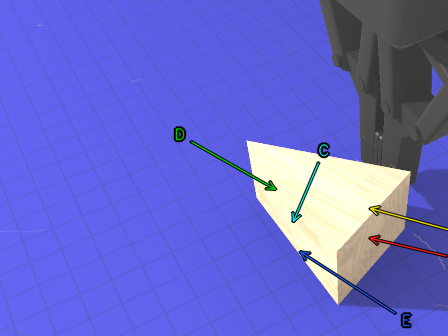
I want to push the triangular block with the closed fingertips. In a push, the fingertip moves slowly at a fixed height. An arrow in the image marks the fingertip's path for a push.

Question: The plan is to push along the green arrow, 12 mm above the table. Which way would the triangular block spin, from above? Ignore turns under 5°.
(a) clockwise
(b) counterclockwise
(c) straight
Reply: c
